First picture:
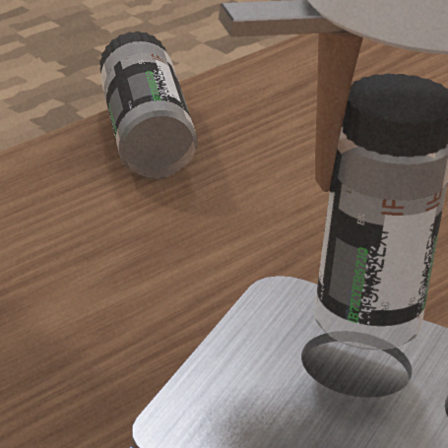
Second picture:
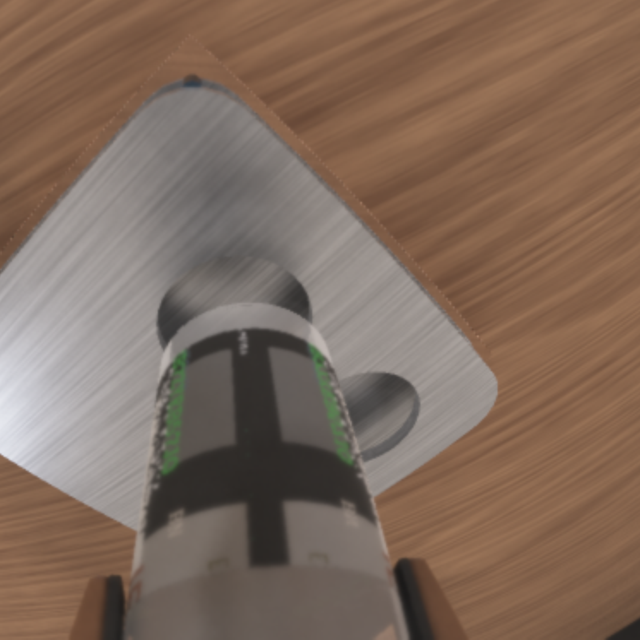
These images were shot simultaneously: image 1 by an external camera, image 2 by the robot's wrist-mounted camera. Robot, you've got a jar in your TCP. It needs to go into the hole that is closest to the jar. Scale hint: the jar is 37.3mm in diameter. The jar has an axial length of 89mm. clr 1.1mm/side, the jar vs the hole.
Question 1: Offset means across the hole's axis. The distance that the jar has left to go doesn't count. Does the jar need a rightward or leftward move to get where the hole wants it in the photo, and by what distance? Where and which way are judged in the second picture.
Leftward, 1 mm
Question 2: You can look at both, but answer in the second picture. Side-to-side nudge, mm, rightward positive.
-1 mm
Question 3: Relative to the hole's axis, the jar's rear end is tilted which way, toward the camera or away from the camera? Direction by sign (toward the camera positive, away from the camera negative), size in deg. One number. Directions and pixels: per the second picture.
1
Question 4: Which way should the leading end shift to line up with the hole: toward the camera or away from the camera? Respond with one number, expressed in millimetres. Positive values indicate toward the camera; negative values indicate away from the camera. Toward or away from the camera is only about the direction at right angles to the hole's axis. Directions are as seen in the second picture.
0
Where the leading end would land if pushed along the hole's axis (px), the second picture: (239, 325)
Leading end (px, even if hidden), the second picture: (245, 370)
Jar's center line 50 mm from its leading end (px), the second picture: (259, 565)
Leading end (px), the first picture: (366, 322)
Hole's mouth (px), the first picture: (356, 363)
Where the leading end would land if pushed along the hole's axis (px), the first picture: (358, 362)
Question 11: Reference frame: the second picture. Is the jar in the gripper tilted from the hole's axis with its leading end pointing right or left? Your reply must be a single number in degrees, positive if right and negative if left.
2
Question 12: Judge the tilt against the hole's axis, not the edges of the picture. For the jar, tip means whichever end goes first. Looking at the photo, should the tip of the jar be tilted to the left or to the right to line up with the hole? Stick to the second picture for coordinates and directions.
To the left.
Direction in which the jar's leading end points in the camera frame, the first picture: [0.02, 0.82, 0.57]
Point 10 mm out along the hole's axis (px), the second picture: (238, 349)
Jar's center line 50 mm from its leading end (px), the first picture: (385, 201)
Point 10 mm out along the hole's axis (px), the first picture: (360, 341)
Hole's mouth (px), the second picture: (235, 326)
